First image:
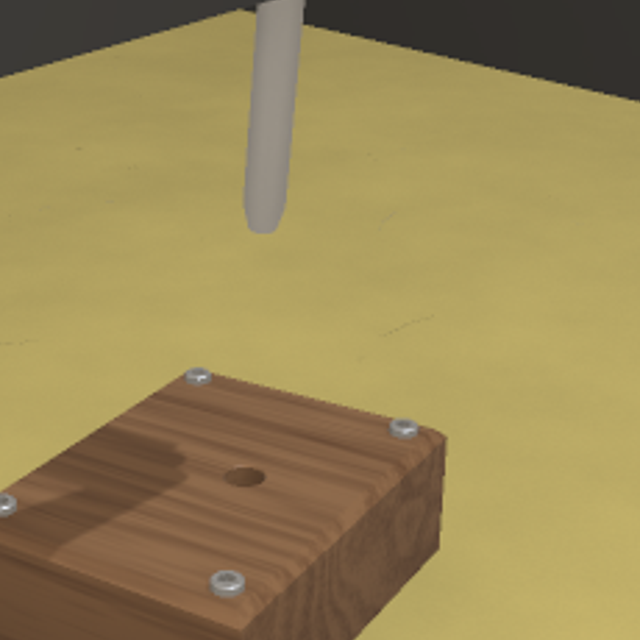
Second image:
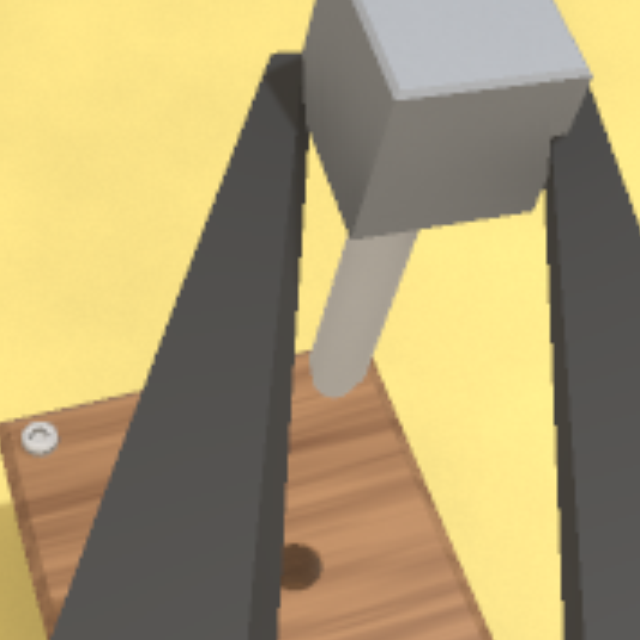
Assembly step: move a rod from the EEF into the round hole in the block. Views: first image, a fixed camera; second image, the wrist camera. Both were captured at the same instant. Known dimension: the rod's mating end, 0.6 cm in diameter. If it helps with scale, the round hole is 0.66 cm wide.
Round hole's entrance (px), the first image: (244, 475)
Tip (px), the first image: (262, 227)
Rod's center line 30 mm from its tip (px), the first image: (279, 17)
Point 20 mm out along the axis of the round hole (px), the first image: (244, 359)
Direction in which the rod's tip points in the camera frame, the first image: [-0.02, 0.81, 0.59]
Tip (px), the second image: (332, 381)
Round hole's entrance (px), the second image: (294, 566)
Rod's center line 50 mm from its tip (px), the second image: (443, 56)
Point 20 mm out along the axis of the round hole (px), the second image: (293, 486)
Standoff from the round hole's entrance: 41.8 mm
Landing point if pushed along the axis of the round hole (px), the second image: (327, 566)
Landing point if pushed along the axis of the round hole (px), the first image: (261, 485)

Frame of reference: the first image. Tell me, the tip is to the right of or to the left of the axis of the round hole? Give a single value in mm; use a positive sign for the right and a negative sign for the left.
2.7

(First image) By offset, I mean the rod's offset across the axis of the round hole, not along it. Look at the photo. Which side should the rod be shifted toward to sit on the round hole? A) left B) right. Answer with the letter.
A

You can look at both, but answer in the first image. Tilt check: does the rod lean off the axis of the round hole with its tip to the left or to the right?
Left

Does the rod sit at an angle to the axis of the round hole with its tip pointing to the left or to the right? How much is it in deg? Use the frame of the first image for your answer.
Left, 4 deg

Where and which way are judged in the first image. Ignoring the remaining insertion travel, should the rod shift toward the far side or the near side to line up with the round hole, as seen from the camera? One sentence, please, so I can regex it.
It should shift toward the far side.

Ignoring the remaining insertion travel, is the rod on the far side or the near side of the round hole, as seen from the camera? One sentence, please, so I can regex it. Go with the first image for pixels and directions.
It is on the near side.

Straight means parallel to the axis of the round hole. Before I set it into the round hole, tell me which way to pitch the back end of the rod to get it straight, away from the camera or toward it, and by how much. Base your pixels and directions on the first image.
Away from the camera by 8°

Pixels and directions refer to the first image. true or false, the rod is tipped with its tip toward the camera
false

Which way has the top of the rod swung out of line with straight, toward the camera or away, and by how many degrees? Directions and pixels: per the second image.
Toward the camera, 2°

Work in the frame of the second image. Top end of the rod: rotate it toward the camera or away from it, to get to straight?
Away

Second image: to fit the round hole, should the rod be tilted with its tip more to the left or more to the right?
right

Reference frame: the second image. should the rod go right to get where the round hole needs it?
no

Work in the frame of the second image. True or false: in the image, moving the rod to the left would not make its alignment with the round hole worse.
True
